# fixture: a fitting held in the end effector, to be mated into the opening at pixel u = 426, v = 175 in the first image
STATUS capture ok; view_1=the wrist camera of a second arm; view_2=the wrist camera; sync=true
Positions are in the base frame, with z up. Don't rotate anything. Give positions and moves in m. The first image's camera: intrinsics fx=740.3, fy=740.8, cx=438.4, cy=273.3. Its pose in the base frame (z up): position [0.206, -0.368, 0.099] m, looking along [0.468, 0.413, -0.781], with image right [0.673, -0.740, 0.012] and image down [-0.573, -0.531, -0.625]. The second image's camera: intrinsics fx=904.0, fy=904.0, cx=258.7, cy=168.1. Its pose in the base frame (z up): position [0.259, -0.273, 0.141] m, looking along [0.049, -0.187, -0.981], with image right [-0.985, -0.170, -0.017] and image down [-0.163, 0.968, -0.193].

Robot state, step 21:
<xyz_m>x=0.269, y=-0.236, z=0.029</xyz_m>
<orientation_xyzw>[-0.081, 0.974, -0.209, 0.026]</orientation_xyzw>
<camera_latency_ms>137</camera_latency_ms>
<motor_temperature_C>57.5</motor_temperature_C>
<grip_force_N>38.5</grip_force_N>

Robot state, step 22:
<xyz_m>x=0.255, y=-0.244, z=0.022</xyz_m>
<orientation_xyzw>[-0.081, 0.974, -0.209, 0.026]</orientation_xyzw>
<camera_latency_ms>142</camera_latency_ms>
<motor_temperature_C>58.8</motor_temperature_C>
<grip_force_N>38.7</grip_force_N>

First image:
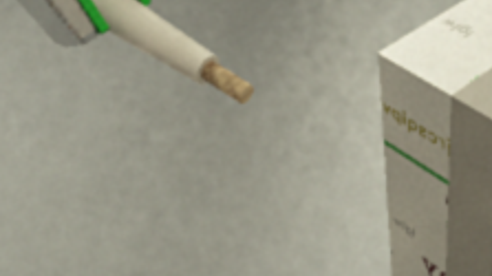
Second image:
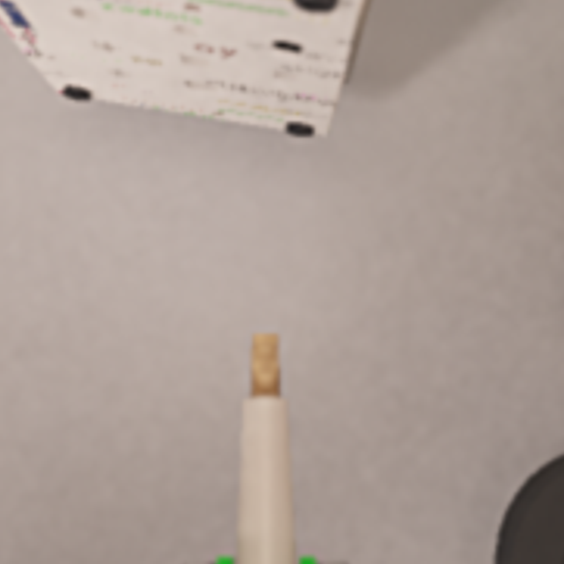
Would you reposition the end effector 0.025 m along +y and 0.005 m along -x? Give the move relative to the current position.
x=-0.005, y=0.025, z=0.000
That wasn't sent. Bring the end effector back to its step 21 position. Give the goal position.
x=0.269, y=-0.236, z=0.029
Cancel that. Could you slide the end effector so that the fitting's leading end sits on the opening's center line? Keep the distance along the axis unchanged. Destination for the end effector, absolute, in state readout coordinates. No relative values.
x=0.259, y=-0.244, z=0.026
